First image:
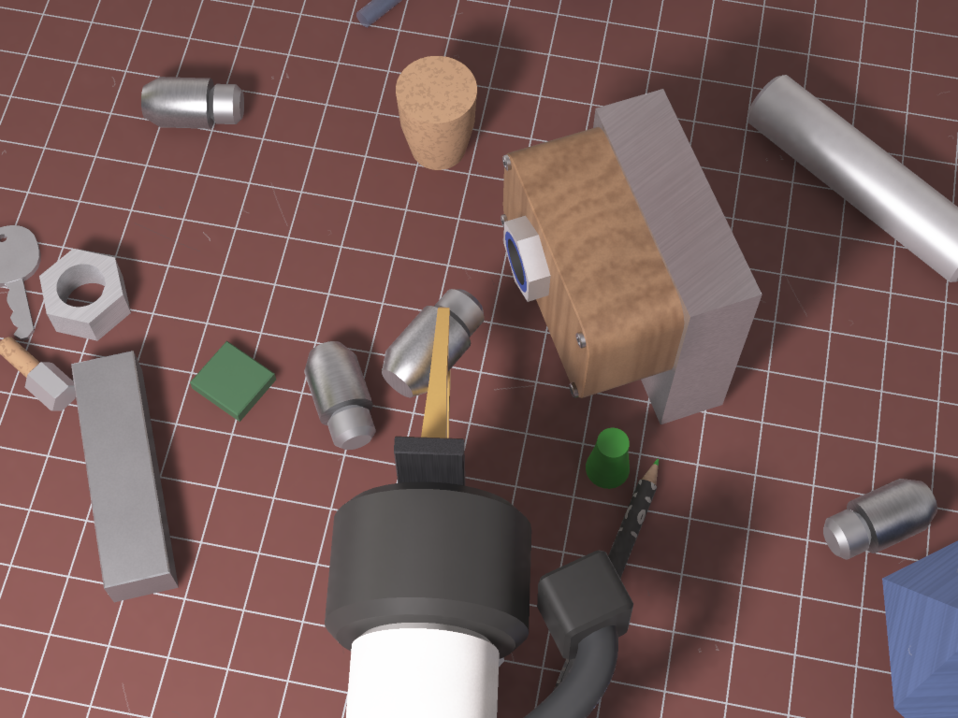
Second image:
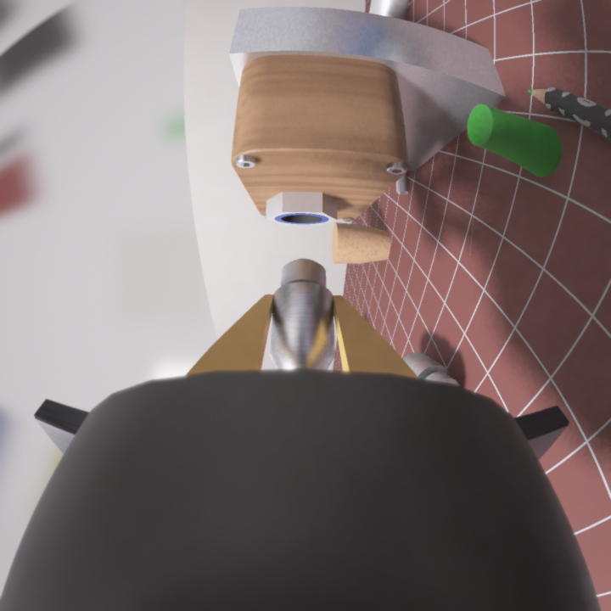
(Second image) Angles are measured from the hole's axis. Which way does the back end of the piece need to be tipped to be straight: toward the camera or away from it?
The back end needs to be tipped away from the camera.

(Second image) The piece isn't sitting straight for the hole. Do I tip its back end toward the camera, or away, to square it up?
Away

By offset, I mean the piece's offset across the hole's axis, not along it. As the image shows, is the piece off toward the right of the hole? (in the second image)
Yes

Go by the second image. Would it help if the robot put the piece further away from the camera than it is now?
Yes

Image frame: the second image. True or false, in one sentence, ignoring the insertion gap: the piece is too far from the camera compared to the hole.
False, it is not too far from the camera.

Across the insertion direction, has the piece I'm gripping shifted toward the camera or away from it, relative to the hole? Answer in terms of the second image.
It has shifted toward the camera.
